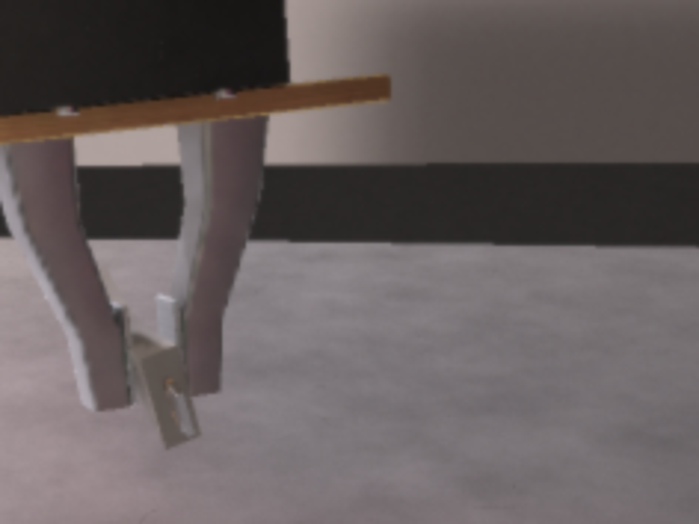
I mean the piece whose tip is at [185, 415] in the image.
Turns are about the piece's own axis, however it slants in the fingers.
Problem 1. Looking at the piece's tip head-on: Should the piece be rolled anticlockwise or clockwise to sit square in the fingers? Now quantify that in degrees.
15 degrees clockwise

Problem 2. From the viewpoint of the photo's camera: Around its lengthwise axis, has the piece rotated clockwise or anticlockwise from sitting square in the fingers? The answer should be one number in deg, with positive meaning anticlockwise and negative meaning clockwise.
15

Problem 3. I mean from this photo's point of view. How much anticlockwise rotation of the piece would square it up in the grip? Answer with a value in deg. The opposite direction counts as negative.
-15

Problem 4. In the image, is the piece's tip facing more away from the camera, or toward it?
Toward
